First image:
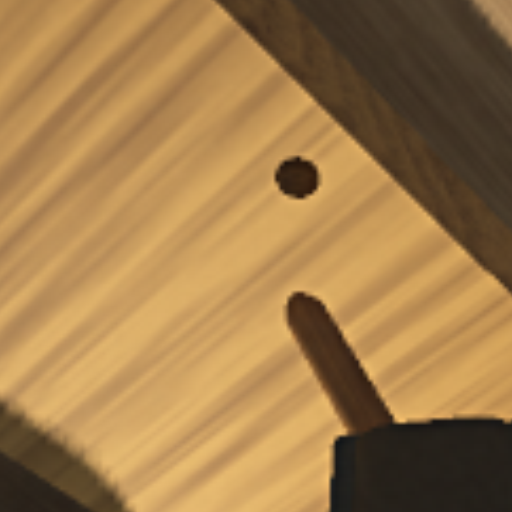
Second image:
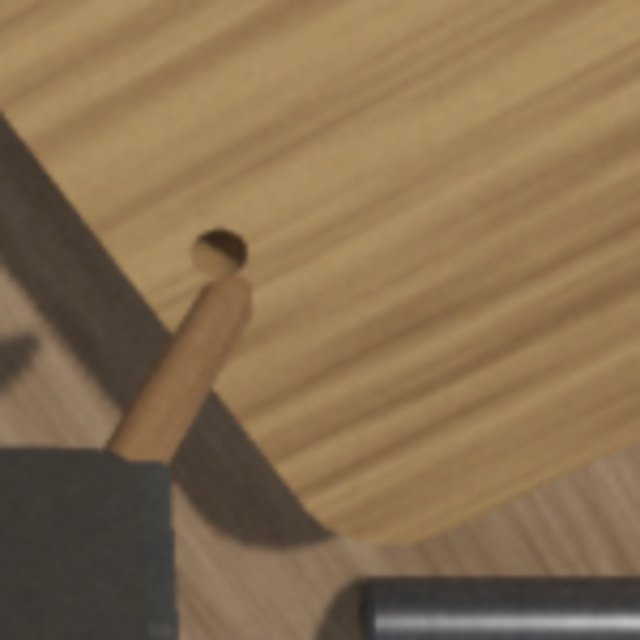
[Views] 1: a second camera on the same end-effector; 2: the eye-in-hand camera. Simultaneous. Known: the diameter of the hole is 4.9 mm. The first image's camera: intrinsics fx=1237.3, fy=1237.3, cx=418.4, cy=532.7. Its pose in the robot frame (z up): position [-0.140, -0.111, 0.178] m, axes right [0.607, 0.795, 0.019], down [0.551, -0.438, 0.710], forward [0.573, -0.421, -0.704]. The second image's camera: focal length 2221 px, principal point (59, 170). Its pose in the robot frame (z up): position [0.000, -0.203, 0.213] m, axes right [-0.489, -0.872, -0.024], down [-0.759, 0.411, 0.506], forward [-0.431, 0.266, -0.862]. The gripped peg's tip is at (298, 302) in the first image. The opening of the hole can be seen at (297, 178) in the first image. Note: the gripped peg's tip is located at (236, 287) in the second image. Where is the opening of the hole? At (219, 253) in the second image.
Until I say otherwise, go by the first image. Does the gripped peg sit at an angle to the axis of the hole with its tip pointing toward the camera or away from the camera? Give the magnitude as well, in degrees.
Away, 6 degrees

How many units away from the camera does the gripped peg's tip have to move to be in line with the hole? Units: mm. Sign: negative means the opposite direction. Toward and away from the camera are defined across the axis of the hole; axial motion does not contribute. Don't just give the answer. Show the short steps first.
The first image: tip at (298, 302), hole at (297, 178)
The second image: tip at (236, 287), hole at (219, 253)
Let g be the gap along the axis, d the offset away from the first image's camera, and s the offset to the right in the first image
s ≈ 1.2 mm
In the first image it looks 12.4 mm out along the axis: 0.49 g + 0.87 d - 0.01 s = 12.4
In the second image it looks 2.7 mm out along the axis: 0.54 g - 0.78 d - 0.32 s = 2.7
Solving: g = 14.5 mm, d = 6.1 mm
Final answer: -6.1

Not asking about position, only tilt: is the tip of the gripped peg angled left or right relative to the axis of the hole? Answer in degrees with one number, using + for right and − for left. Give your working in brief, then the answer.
Tip at (298, 302)
20 mm back along its center line: (360, 408)
If it were straight, that would be at (287, 426)
The difference has a component of 71.3 px right
At about 10.73 px/mm, that's 71.3 / 10.73 = 6.6 mm
Its tail end leans asin(6.6 / 20) = 19° that way, so its tip points left
Final answer: -19

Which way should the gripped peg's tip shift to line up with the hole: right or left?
Left
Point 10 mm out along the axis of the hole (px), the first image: (292, 227)
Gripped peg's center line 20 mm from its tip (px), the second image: (148, 433)
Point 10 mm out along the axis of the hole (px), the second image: (223, 320)
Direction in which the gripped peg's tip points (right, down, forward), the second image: [0.37, -0.47, 0.80]
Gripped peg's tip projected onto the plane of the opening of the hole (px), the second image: (228, 190)
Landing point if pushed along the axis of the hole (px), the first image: (304, 227)

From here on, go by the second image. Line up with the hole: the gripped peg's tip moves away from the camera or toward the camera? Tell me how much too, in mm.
Away, 6.1 mm

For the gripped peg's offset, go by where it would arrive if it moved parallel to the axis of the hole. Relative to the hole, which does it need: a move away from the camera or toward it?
away
